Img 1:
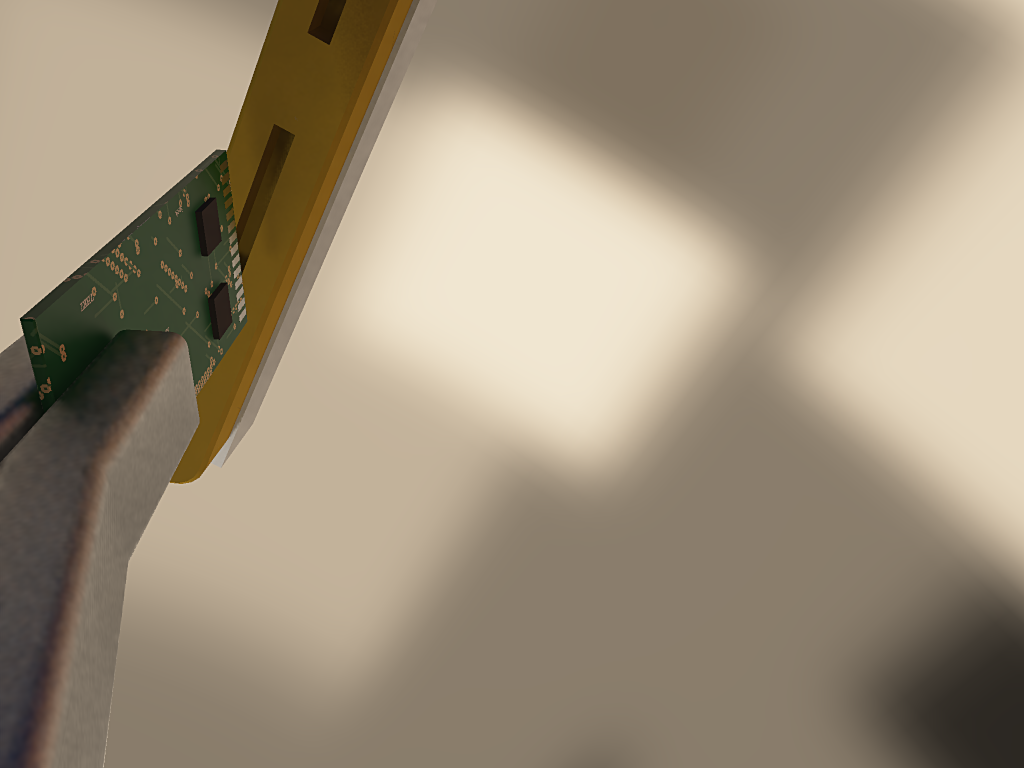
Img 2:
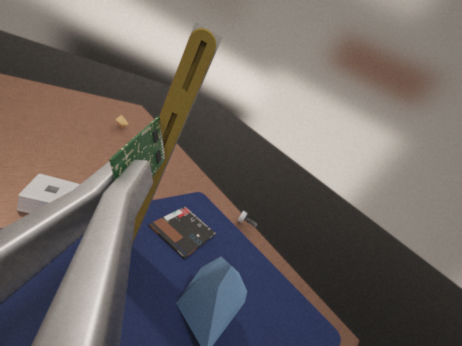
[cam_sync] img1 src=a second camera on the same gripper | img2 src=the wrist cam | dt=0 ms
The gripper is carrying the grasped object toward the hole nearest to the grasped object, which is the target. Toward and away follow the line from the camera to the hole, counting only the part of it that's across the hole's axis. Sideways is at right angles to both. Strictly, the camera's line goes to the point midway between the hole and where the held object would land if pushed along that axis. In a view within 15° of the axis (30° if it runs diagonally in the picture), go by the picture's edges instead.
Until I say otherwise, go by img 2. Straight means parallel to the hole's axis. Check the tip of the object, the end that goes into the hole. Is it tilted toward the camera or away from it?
Toward the camera

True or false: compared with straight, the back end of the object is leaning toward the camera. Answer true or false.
false

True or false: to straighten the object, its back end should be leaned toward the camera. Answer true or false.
true

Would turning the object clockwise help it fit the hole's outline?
Yes.

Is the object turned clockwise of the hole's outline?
No.

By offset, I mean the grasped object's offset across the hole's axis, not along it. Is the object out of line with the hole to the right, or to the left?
left

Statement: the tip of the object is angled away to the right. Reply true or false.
true

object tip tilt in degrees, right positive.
4

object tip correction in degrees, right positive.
-4
